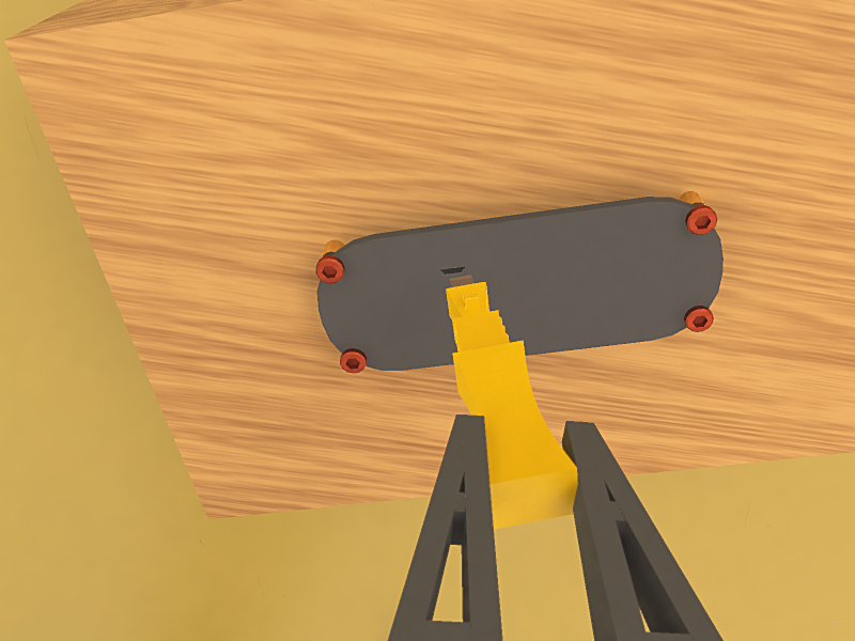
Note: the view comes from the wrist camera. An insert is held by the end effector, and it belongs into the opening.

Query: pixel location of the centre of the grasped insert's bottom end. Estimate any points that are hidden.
[460, 278]
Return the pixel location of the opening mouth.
[452, 271]
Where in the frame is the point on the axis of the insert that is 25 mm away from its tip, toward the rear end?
[481, 340]
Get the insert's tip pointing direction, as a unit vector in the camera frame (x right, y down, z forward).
[-0.12, -0.50, 0.85]
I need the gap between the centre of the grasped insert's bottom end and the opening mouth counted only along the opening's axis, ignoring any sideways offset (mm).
14.5 mm
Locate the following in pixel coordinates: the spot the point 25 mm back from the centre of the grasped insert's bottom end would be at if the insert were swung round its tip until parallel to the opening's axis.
[462, 344]
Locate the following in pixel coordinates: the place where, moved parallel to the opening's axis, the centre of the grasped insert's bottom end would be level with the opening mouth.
[459, 247]
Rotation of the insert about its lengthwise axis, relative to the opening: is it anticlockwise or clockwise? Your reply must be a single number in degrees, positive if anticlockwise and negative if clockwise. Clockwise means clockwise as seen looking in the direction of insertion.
-1
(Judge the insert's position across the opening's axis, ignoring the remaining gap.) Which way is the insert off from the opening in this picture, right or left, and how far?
Right, 1.7 mm
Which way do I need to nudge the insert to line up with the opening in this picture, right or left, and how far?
Left, 1.7 mm
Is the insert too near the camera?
Yes
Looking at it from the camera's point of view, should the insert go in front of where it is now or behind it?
behind
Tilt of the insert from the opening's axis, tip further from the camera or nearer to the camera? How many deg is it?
Further, 1°
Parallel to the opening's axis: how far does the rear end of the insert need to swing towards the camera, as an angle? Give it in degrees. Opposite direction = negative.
-1
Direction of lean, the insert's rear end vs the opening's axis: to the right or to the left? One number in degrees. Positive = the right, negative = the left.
+8
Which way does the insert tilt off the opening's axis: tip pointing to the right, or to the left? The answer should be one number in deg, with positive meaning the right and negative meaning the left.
-8
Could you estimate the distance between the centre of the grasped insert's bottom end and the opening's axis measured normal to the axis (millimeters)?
6.4 mm
